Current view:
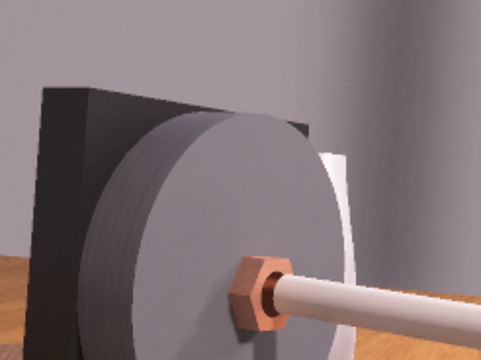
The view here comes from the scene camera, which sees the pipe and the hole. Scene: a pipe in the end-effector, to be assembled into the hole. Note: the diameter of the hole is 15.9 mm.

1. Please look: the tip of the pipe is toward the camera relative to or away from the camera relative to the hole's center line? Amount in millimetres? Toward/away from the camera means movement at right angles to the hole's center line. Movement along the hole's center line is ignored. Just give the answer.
away, 6 mm
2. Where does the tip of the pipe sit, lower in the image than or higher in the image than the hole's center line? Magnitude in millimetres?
higher, 1 mm
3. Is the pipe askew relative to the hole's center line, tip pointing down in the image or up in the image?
up
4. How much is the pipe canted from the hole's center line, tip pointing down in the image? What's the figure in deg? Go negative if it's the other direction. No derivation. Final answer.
-2
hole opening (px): (274, 294)
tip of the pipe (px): (285, 294)
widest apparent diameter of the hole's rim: 47 px
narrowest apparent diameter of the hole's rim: 27 px
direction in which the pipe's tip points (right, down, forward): [-0.84, -0.08, 0.54]
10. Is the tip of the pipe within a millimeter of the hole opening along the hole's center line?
yes
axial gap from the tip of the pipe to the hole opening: 0 mm
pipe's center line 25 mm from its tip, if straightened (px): (346, 302)
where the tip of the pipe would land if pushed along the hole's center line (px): (284, 294)
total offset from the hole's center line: 6 mm
